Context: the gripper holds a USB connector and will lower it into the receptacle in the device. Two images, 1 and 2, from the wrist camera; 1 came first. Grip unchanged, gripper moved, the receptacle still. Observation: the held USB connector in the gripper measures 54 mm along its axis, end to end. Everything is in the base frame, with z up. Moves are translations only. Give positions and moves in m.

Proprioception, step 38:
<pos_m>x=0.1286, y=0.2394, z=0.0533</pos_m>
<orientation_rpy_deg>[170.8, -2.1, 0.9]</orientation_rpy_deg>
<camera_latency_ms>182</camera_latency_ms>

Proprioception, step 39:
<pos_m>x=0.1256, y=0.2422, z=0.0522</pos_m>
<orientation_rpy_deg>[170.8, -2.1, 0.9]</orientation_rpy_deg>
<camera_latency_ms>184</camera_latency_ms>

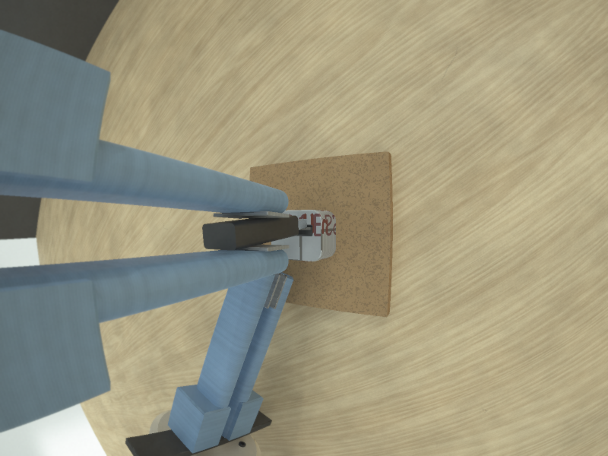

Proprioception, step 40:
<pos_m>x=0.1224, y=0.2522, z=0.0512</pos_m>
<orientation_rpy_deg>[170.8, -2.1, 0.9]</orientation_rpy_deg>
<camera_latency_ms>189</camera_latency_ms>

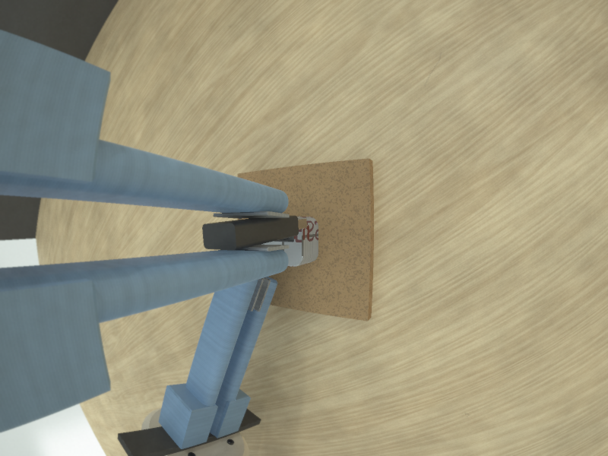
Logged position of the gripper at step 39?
x=0.1256, y=0.2422, z=0.0522
